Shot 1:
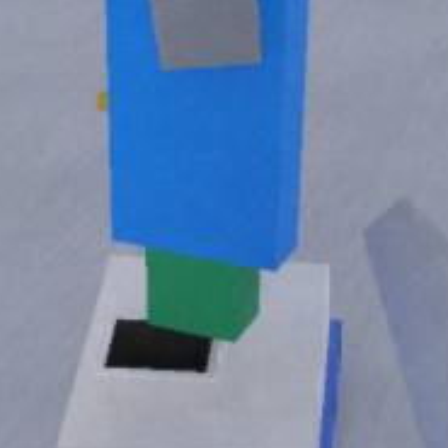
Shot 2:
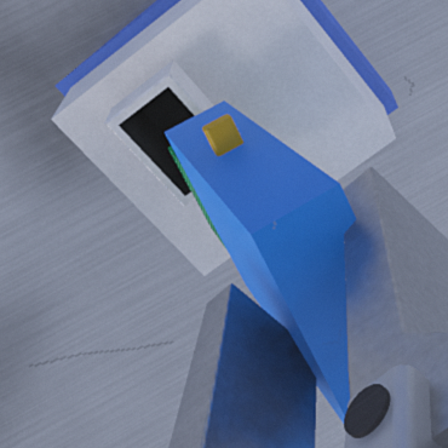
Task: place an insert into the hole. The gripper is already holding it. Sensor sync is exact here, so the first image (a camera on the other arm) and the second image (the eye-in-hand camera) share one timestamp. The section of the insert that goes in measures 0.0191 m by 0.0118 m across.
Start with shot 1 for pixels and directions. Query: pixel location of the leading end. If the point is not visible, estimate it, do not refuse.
(203,321)
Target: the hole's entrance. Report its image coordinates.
(160,345)
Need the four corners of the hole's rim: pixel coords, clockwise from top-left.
(116,318), (215,323), (206,372), (103,367)
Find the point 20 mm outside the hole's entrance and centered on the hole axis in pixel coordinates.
(149,273)
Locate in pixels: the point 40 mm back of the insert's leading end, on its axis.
(205,129)
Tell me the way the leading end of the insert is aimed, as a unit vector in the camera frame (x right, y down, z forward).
[-0.01, 0.90, 0.43]
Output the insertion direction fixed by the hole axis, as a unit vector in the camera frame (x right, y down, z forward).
[0.07, 0.73, 0.68]
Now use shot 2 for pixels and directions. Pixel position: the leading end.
(214,172)
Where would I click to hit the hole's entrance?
(177,142)
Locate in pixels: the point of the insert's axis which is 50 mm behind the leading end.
(290,255)
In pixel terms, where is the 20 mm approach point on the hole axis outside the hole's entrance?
(167,184)
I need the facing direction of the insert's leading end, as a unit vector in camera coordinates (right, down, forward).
[-0.35, -0.20, 0.92]
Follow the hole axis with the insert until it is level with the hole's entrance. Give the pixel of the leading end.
(215,164)
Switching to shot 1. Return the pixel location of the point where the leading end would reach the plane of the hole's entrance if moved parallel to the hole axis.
(204,336)
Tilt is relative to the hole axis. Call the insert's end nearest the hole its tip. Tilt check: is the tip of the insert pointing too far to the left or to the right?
left
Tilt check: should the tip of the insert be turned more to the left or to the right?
right
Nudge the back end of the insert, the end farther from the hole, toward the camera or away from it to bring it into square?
Toward the camera
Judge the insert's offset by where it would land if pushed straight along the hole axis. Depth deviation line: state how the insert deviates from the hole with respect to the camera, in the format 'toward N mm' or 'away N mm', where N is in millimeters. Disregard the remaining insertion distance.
away 0.8 mm
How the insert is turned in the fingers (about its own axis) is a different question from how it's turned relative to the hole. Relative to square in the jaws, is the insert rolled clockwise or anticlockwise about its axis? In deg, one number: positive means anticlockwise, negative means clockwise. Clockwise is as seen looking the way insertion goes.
-22
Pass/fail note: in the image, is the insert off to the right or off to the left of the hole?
Off to the right
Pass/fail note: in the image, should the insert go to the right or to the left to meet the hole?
To the left
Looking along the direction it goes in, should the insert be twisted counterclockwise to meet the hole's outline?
Yes.
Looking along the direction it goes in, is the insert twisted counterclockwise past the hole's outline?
No.
